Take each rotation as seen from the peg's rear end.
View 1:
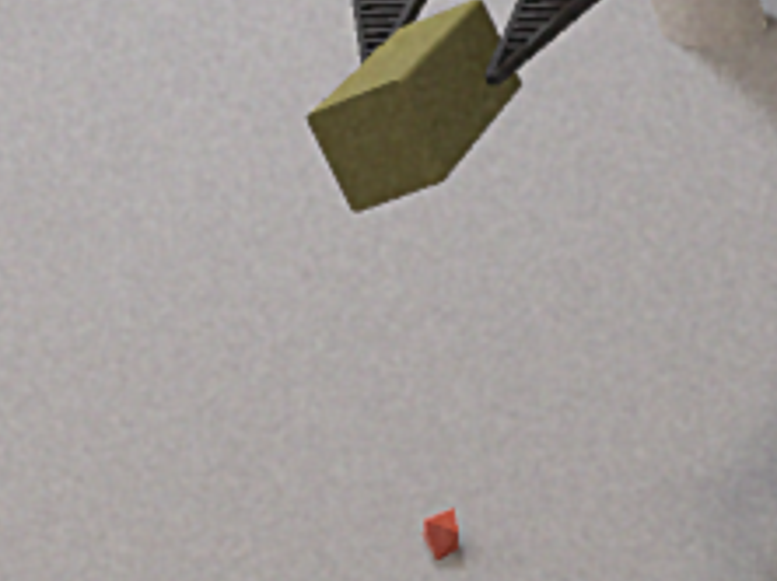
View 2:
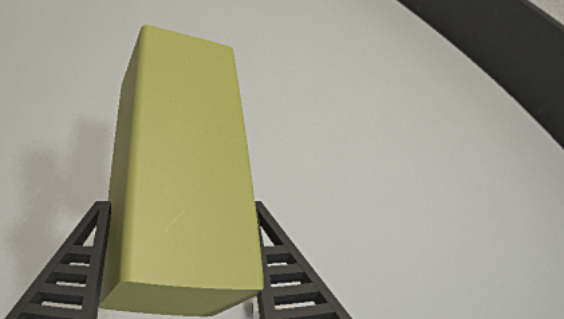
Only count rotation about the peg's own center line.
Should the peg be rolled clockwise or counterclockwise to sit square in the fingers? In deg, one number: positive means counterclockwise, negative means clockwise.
19

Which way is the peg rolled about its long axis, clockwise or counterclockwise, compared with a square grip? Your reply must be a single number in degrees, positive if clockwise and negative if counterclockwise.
19
